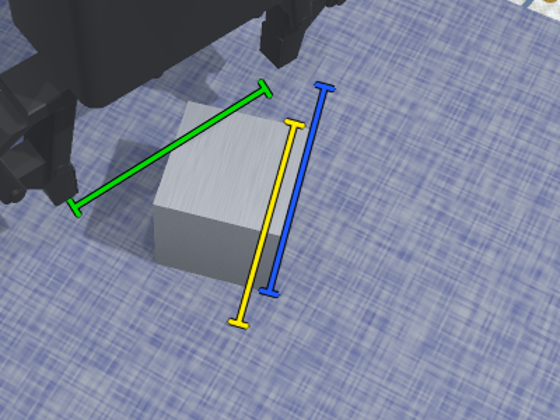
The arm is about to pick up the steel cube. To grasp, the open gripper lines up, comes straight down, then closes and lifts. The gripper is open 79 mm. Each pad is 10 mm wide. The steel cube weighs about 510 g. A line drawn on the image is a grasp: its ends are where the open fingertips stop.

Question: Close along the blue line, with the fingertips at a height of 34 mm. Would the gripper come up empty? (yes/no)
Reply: no
